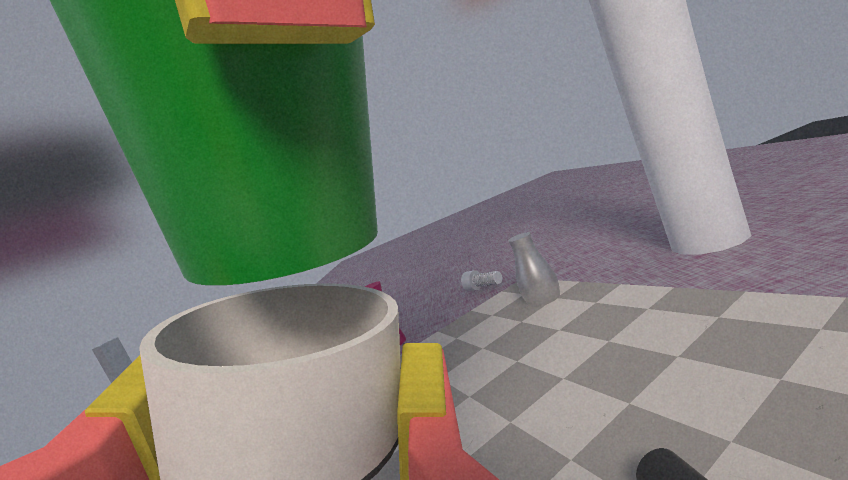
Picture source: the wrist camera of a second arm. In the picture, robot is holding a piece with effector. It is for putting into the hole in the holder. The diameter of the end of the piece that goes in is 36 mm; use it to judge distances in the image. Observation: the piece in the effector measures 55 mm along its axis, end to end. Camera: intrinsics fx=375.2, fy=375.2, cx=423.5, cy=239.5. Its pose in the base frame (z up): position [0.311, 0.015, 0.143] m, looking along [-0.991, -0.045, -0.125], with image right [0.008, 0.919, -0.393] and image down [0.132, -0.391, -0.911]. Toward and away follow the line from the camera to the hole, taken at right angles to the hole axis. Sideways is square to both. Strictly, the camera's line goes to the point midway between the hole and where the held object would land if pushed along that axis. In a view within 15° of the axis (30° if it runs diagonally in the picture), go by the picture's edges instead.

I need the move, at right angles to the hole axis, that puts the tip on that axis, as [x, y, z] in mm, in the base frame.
[3.8, -0.7, 0.2]
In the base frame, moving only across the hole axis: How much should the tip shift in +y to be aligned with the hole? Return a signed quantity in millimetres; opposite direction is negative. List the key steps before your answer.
Move right ≈ -2.0 mm, along [-0.35, 0.87, -0.33]
Move away from the camera ≈ -3.4 mm, along [-0.93, -0.32, 0.15]
y: -2.0 × 0.87 + -3.4 × -0.32 = -0.7 mm
Answer: -0.7
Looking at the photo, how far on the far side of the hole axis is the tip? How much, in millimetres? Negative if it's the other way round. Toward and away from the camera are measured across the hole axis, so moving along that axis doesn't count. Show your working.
Tip at (287, 247), hole at (282, 314)
Gap along the axis ≈ 12.6 mm
Pushed straight in, it lands at (293, 308)
Its miss has a component of 5.3 px away from the camera
Scale that way ≈ 1.57 px/mm
Offset = 5.3 / 1.57 = 3.4 mm
Answer: 3.4
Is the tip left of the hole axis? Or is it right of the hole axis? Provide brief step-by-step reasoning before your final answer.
Tip at (287, 247), hole at (282, 314)
Gap along the axis ≈ 12.6 mm
Pushed straight in, it lands at (293, 308)
Its miss has a component of 10.9 px right
Scale that way ≈ 5.41 px/mm
Offset = 10.9 / 5.41 = 2.0 mm
Answer: right
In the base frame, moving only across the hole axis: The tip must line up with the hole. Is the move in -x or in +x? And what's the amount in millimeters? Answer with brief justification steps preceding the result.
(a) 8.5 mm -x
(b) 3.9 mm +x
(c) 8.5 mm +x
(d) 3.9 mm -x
Move right ≈ -2.0 mm, along [-0.35, 0.87, -0.33]
Move away from the camera ≈ -3.4 mm, along [-0.93, -0.32, 0.15]
x: -2.0 × -0.35 + -3.4 × -0.93 = 3.9 mm
Answer: b
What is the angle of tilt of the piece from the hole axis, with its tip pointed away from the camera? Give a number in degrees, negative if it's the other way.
5
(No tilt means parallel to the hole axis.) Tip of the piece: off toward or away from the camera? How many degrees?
Away, 5°
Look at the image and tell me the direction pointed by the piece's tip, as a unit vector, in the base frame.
[-0.16, -0.26, -0.95]
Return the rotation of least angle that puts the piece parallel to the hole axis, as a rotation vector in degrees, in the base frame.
[-6, -7, 3]
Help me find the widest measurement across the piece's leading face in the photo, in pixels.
198 px
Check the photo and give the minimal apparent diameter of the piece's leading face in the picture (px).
46 px
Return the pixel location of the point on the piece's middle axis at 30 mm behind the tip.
(246, 85)
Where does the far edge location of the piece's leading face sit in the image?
(283, 229)
